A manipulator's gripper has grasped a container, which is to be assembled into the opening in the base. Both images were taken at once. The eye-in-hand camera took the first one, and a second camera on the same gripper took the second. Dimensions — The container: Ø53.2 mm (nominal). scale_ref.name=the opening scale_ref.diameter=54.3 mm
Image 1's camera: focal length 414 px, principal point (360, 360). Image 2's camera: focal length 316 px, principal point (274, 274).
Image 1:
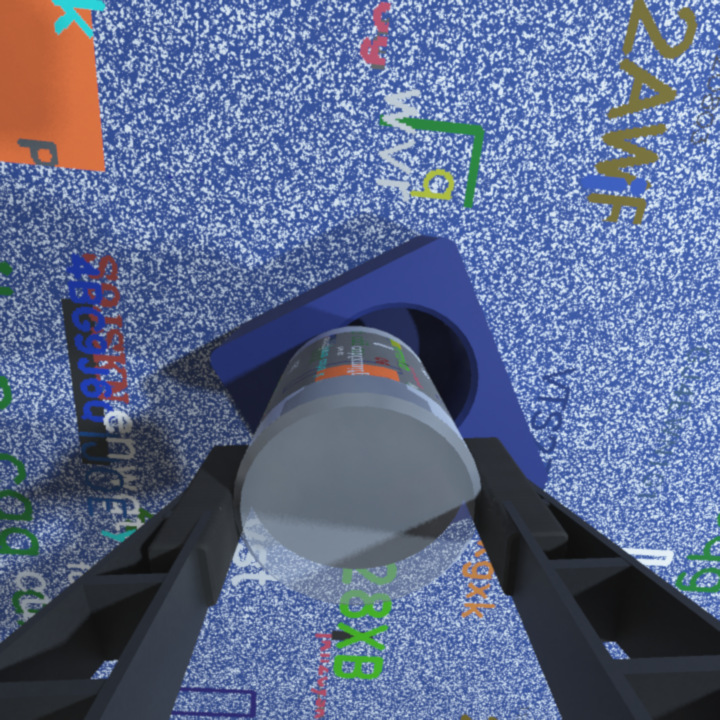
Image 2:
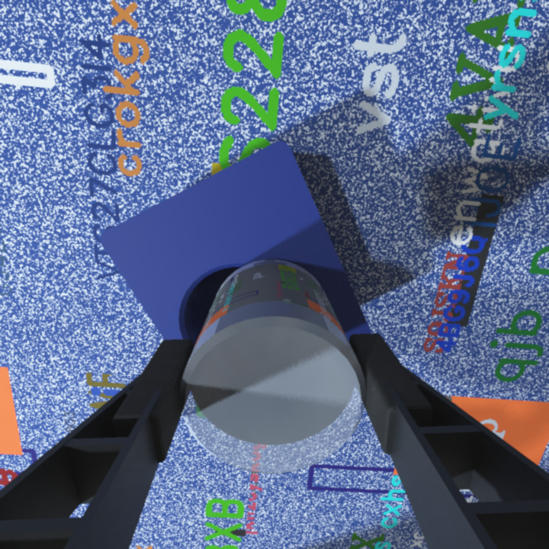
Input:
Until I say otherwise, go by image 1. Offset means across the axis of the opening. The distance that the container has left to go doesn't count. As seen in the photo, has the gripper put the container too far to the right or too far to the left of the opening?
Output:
It has put it too far to the left.

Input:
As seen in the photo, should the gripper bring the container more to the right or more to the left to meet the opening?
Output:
It should bring it more to the right.

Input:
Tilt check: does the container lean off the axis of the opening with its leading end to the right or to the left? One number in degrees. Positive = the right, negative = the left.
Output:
0

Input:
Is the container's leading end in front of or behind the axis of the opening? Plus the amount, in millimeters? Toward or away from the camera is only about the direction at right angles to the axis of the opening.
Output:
behind, 2.8 mm

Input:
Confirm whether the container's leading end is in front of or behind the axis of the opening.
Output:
behind

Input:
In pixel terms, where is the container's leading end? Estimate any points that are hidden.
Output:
(355, 398)

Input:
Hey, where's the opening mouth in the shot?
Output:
(396, 384)

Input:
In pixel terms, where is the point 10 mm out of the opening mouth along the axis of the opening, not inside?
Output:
(399, 395)

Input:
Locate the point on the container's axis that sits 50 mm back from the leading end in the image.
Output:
(357, 478)

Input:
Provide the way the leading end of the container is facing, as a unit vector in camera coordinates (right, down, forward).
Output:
[-0.02, -0.30, 0.95]

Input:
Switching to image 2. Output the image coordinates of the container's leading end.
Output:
(271, 313)

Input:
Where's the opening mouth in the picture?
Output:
(240, 322)

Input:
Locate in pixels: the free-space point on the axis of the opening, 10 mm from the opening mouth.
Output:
(238, 332)

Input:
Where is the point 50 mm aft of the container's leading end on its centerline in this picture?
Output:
(272, 377)

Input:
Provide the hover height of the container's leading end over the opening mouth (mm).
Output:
0.4 mm

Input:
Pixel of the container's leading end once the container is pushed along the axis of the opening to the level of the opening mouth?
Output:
(271, 312)

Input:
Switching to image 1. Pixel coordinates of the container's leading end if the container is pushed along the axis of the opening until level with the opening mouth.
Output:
(355, 397)
